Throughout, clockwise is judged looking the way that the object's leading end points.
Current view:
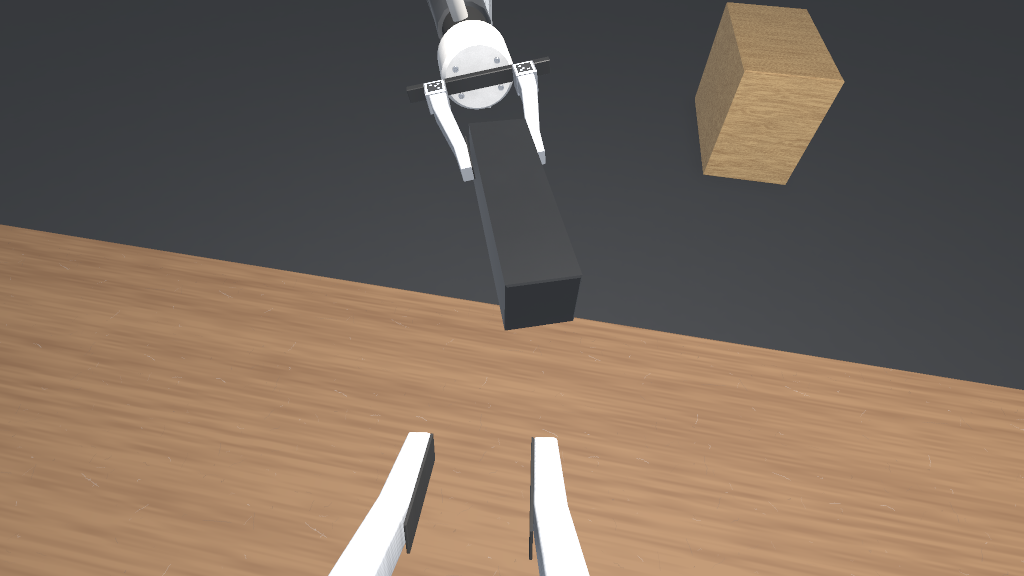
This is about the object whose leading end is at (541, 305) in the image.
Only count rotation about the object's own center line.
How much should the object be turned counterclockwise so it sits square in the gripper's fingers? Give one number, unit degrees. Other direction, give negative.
-8

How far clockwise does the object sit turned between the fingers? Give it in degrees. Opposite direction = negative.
-8
